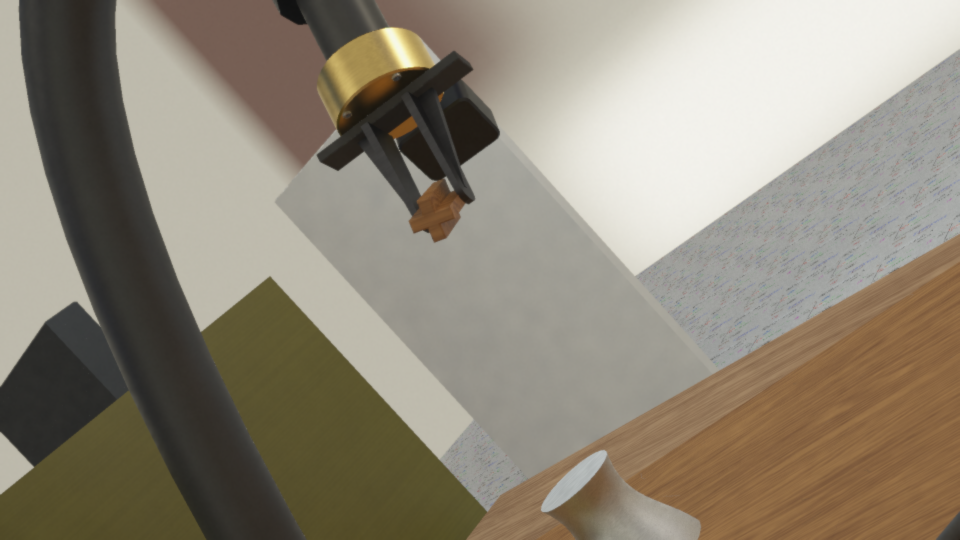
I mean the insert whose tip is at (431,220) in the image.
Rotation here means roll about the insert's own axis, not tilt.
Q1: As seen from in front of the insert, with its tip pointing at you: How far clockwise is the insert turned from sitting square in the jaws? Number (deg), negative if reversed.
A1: 15

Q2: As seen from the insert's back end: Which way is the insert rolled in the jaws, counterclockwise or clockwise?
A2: Counterclockwise
